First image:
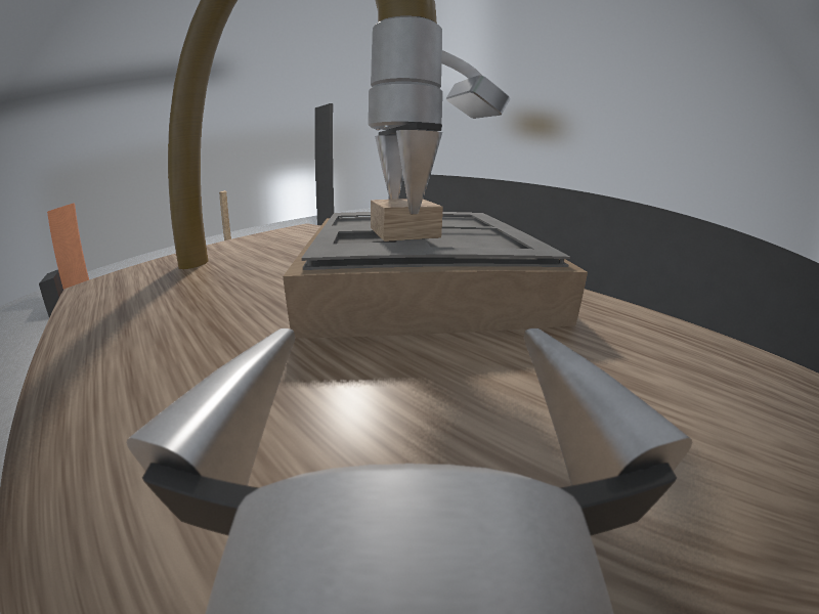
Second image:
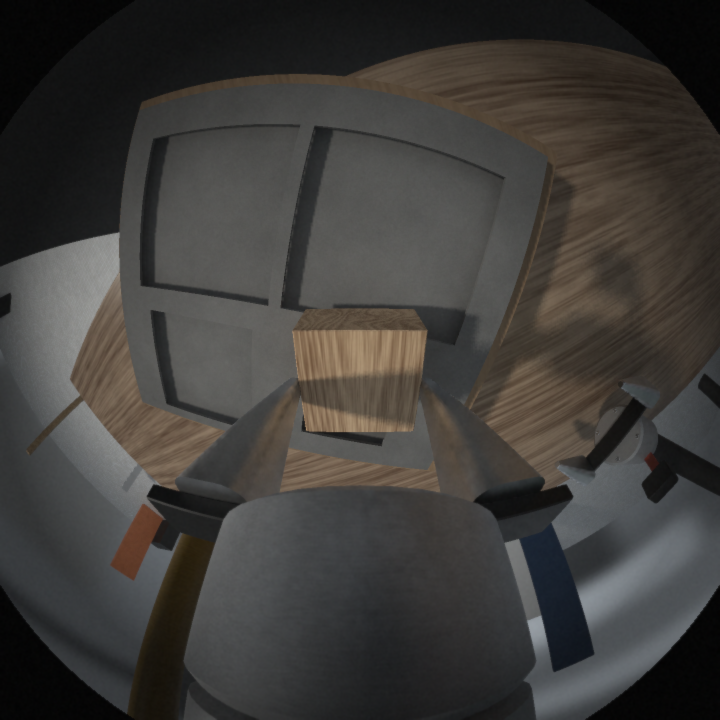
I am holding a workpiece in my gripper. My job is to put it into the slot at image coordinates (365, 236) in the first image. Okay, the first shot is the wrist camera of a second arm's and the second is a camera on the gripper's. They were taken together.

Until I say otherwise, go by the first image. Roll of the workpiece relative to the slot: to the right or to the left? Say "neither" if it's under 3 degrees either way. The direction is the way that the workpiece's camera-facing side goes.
right
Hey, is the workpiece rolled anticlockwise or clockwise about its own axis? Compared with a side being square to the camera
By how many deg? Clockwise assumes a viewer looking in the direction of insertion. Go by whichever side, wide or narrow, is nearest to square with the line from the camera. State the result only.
anticlockwise, 18 degrees
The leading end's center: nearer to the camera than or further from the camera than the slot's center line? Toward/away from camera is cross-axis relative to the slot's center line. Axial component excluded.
further
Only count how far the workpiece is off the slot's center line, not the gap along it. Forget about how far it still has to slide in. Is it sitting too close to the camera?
No
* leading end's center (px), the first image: (404, 232)
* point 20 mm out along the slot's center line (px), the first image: (364, 216)
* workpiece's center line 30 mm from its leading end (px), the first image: (404, 203)
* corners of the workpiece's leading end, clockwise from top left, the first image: (370, 228), (420, 226), (441, 238), (384, 241)
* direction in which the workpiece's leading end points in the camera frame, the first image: [-0.02, 0.90, 0.44]
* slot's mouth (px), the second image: (349, 408)
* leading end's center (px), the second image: (359, 356)
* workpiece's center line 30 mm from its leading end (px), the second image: (359, 386)
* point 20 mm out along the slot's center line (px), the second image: (347, 429)
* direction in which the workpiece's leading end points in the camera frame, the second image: [0.00, -0.47, 0.88]
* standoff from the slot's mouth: 2.4 mm
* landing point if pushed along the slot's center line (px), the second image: (360, 354)
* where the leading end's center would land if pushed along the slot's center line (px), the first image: (404, 235)
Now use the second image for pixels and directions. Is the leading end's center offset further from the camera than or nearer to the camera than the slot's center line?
nearer
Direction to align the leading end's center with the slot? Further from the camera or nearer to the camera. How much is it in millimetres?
further, 39.3 mm
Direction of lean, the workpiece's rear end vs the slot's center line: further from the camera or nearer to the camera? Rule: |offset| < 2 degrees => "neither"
neither
